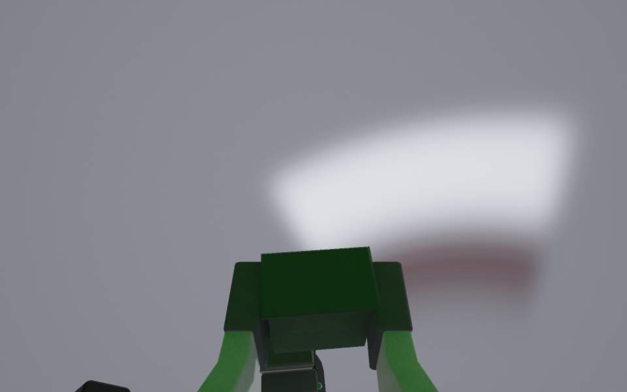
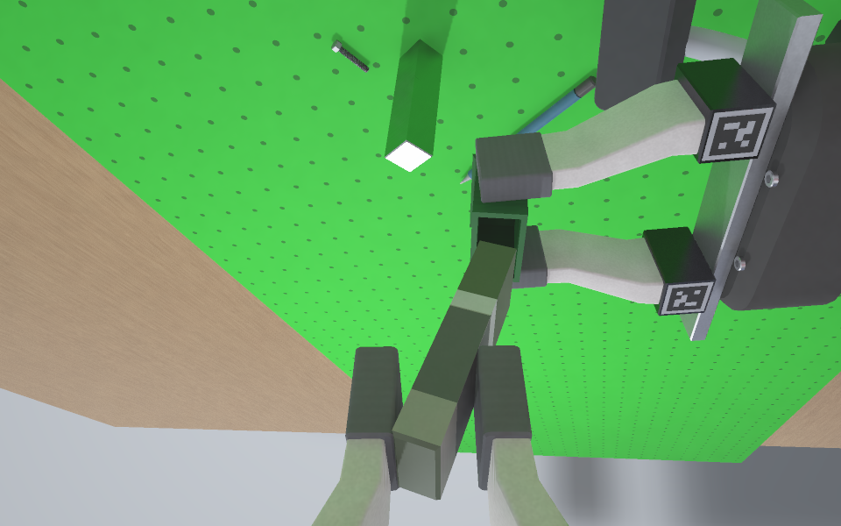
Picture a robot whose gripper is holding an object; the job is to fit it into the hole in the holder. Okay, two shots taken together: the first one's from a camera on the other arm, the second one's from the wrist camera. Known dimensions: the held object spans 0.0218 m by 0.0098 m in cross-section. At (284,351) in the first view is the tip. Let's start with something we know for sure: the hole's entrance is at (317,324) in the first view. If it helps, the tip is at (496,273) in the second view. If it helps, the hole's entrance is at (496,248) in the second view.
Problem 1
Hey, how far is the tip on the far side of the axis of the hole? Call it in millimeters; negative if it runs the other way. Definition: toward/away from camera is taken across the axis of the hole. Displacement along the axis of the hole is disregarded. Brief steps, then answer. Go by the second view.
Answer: The second view: tip at (496,273), hole at (496,248)
The first view: tip at (284,351), hole at (317,324)
Let g be the gap along the axis, d the offset away from the second view's camera, and s the offset to the right in the second view
s ≈ 0.0 mm
In the second view it looks 6.6 mm out along the axis: 0.67 g + 0.74 d = 6.6
In the first view it looks -12.1 mm across the axis (right is positive): 1.0 d + 0.07 s = -12.1
Solving: g = 23.2 mm, d = -12.1 mm
So: -12.1
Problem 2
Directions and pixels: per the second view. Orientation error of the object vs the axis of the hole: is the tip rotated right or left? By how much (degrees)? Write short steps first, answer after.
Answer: Tip at (496,273)
50 mm back along its center line: (433,426)
If it were straight, that would be at (490,439)
The difference has a component of 56.9 px left
At about 4.75 px/mm, that's 56.9 / 4.75 = 12.0 mm
Its back end leans asin(12.0 / 50) = 14° that way, so its tip points right
So: Right, 14°
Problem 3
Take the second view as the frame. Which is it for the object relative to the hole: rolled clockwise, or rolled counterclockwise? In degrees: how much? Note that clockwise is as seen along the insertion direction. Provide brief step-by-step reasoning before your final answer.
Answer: Across its tip, its midline runs from (481,269) to (510,276)
Matched to the hole, that would run from (481,269) to (510,276)
So it's rolled about 0°
So: 0°
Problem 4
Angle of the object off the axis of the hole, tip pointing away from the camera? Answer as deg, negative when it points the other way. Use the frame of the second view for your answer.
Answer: 1
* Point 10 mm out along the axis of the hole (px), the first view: (317,336)
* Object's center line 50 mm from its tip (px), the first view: (287,363)
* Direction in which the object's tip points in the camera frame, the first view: [0.04, -0.44, -0.90]
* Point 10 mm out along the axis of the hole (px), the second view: (496,270)
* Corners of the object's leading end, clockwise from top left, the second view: (483,241), (514,248), (507,302), (479,295)
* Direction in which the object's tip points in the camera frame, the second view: [0.35, -0.64, 0.69]
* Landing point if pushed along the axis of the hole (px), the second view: (497,219)
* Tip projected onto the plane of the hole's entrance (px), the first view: (280,326)
